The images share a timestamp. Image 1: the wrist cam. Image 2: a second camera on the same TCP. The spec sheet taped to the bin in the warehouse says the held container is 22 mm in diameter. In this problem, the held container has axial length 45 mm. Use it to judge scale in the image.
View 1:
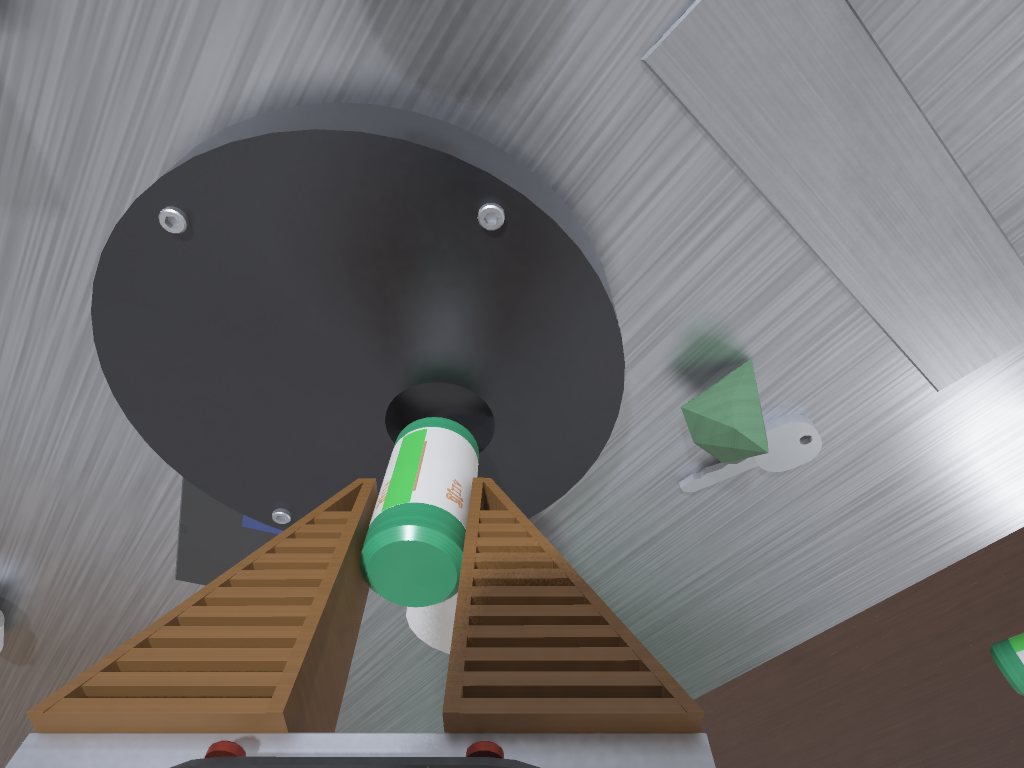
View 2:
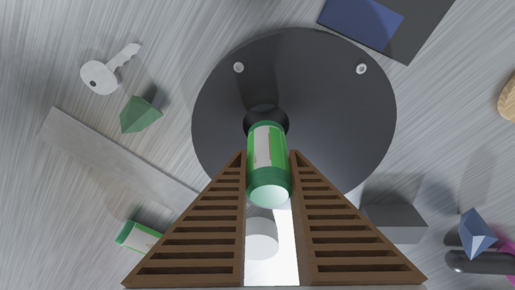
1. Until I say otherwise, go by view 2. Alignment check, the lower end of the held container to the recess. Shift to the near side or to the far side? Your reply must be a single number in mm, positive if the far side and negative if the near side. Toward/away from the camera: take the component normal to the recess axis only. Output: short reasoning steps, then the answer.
View 2: leading end at [266, 132], recess at [266, 125]
View 1: leading end at [437, 449], recess at [440, 425]
Let g be the gap along the axis, d the offset away from view 2's camera, and s the offset to the right in view 2
s ≈ -0.1 mm
In view 2 it looks 4.1 mm out along the axis: 0.47 g + 0.88 d = 4.1
In view 1 it looks 6.3 mm out along the axis: 0.68 g - 0.71 d + 0.18 s = 6.3
Solving: g = 9.1 mm, d = -0.2 mm
Answer: 0.2
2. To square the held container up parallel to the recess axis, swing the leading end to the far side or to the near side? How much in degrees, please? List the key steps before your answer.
If it were straight, the held container would be seen about 30° from end-on
It's seen about 41° from end-on
Its back end leans 41 - 30 = 11° to the far side, so its leading end points to the near side
Answer: far side, 11 degrees
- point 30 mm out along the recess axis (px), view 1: [429, 510]
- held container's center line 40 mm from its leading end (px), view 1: [415, 556]
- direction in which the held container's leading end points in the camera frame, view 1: [0.01, -0.46, 0.89]
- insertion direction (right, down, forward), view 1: [0.00, -0.63, 0.78]
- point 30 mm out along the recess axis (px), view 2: [267, 152]
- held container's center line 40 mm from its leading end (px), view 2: [268, 187]
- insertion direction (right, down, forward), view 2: [-0.01, -0.54, 0.84]
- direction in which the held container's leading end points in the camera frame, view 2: [-0.02, -0.69, 0.72]
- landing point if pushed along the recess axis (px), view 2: [265, 125]
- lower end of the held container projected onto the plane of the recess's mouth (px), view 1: [440, 425]
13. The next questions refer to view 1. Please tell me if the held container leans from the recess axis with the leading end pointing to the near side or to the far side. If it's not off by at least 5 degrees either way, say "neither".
far side
